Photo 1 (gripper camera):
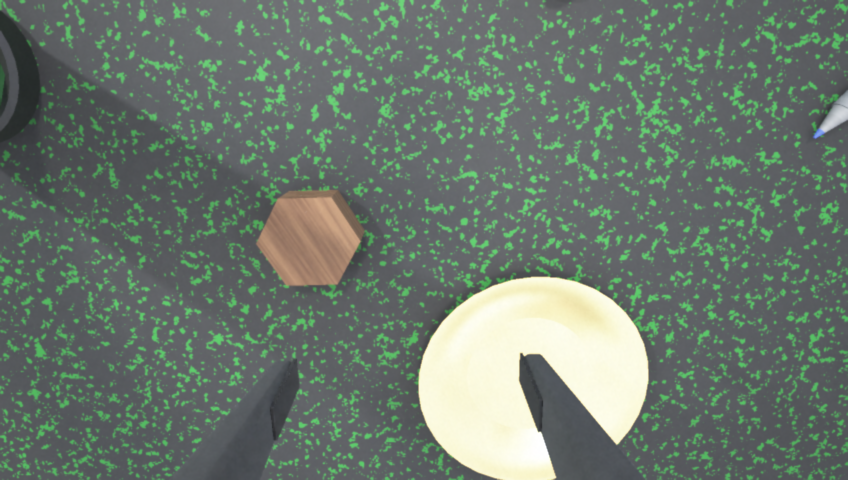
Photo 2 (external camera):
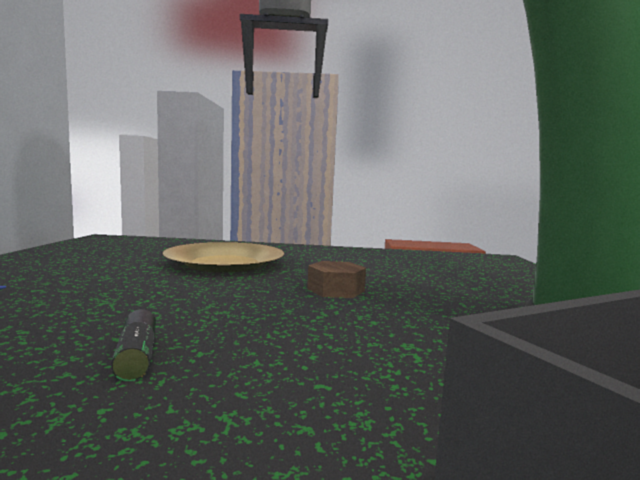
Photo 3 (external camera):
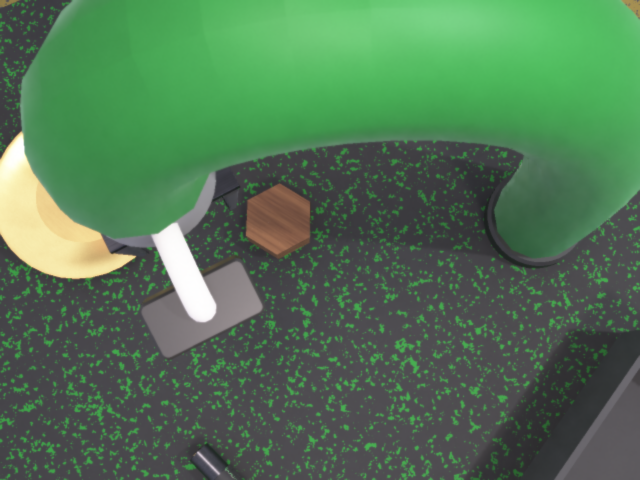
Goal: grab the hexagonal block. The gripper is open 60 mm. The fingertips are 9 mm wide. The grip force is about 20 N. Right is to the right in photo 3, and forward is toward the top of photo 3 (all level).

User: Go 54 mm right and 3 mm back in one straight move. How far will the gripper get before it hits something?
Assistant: All the way
